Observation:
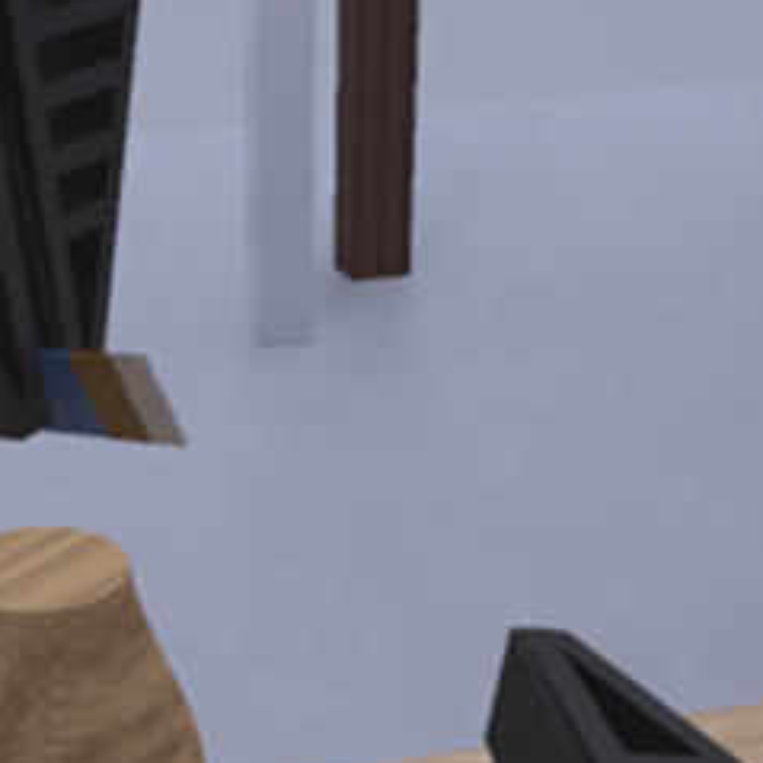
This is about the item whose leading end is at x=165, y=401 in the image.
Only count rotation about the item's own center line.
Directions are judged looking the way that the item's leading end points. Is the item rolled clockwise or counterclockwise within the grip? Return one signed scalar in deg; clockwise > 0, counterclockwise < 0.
17

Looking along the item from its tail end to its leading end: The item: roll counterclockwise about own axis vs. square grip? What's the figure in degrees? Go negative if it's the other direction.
-17

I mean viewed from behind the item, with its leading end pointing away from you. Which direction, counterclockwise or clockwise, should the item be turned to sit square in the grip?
counterclockwise
